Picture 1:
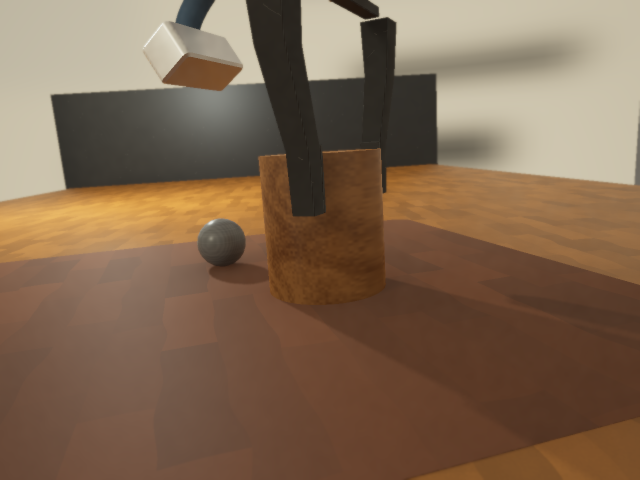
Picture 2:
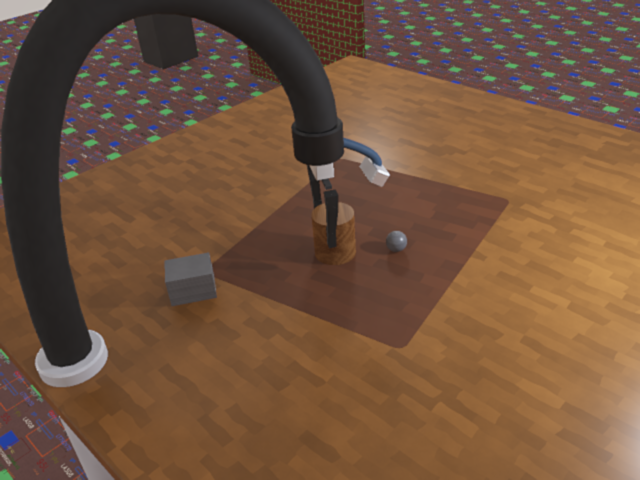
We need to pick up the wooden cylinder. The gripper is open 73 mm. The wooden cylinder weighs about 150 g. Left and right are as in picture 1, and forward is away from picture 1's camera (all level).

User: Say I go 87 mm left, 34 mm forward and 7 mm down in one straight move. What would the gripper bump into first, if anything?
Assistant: Nothing
